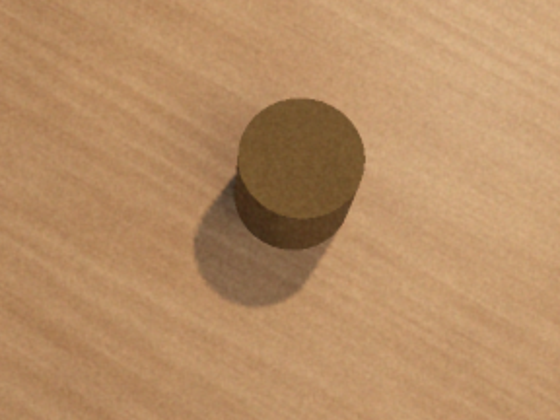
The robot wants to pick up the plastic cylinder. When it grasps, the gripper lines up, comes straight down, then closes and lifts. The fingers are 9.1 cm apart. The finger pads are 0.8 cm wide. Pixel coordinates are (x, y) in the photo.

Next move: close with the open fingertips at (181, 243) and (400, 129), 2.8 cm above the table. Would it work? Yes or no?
Yes
